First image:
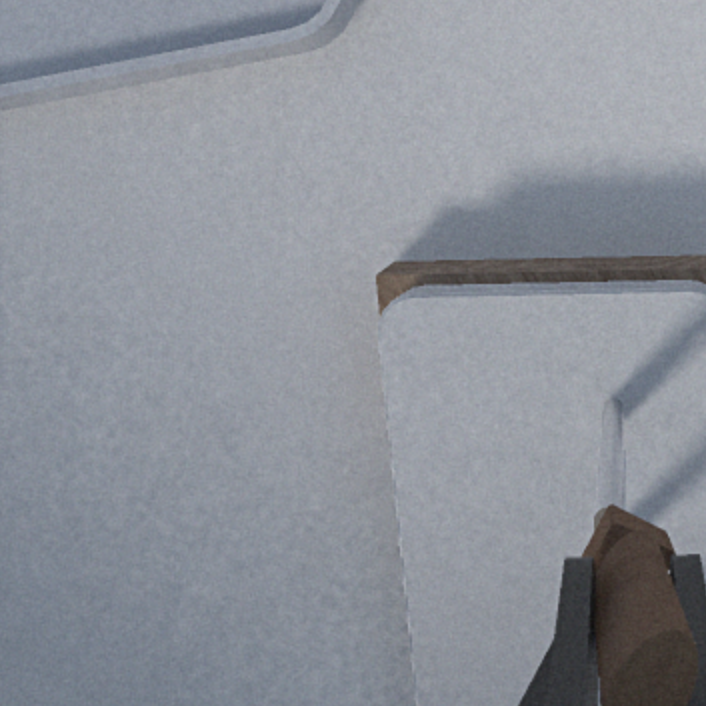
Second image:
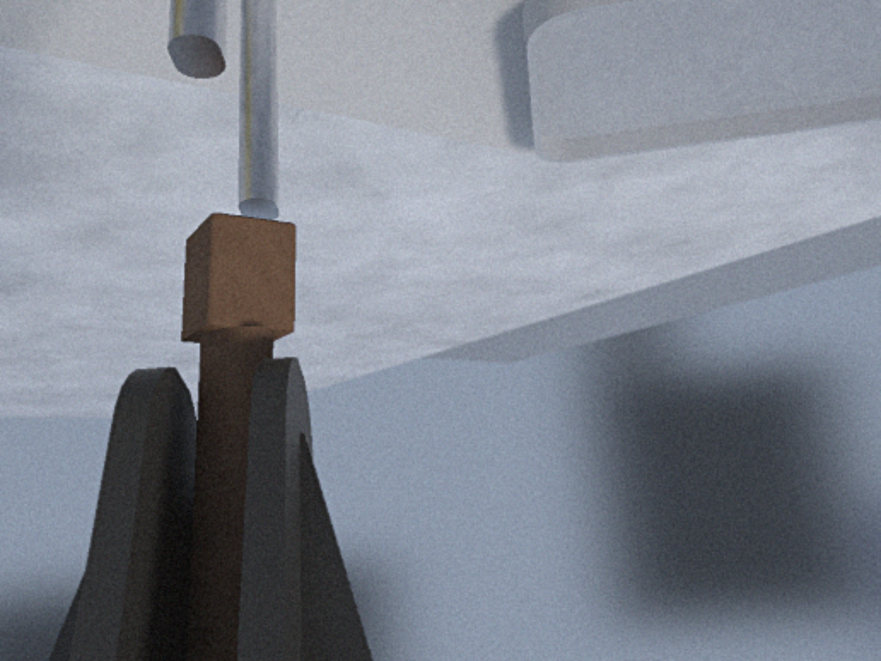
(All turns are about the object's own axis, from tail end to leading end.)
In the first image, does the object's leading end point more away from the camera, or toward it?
away

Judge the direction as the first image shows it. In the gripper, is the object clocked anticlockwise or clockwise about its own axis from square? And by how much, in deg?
29 deg clockwise

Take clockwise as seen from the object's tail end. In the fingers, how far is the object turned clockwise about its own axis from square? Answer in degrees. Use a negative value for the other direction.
29

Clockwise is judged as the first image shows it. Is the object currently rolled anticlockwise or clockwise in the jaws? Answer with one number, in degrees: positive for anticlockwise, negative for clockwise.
-29
